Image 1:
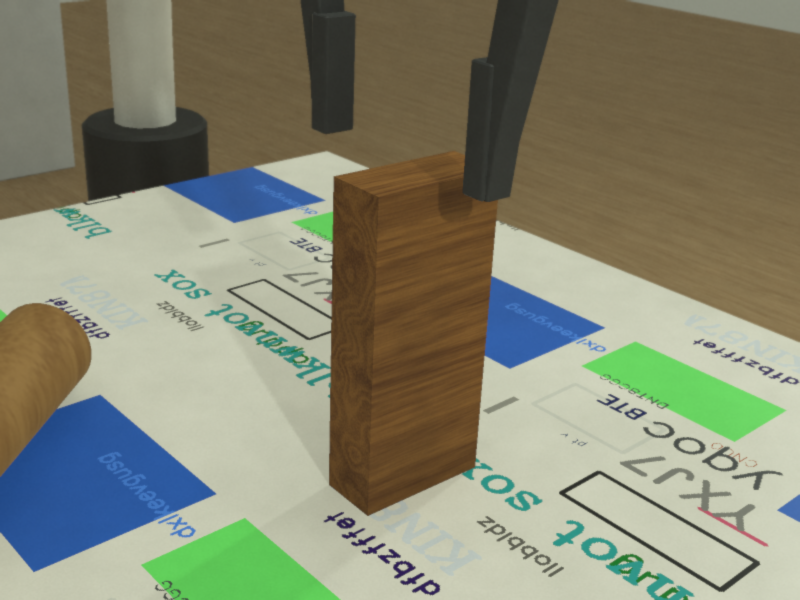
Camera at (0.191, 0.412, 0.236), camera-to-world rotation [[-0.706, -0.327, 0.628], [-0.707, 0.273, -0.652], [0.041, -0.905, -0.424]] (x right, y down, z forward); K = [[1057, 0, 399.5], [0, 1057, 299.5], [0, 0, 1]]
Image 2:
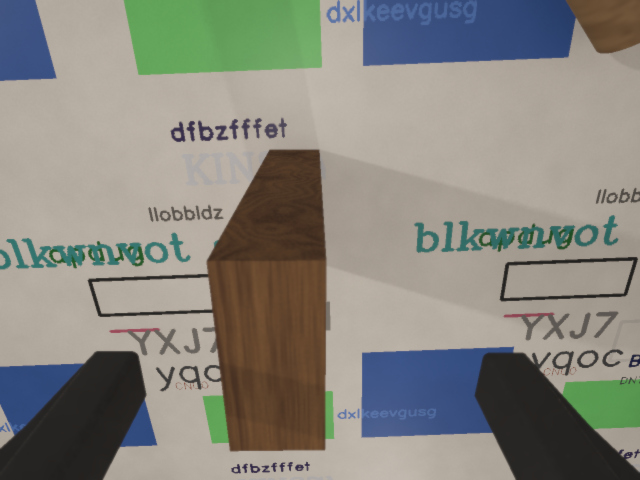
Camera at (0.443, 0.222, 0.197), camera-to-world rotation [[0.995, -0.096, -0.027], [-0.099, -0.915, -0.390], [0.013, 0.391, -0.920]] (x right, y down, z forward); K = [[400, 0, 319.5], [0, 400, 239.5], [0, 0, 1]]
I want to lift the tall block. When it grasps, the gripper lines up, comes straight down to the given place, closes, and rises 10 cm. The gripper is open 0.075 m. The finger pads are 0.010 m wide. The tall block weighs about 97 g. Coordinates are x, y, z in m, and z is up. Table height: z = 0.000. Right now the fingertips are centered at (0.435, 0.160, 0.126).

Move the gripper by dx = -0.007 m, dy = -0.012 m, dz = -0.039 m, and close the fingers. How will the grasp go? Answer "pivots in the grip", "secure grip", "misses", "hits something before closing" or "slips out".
secure grip

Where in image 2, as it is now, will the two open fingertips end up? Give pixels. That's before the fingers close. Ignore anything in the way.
(178, 319) and (408, 320)

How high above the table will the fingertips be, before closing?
0.087 m

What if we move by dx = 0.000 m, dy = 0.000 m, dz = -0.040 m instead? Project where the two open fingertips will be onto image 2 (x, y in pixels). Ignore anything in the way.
(193, 285) and (430, 287)

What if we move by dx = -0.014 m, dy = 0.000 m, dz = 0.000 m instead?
(82, 379) and (416, 380)

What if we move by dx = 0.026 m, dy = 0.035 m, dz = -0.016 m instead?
(242, 191) and (575, 194)

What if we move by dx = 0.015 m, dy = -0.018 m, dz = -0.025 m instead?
(242, 358) and (492, 359)

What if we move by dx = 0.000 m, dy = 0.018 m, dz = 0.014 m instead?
(83, 351) and (513, 353)

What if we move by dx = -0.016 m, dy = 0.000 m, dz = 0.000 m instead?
(72, 380) and (405, 381)
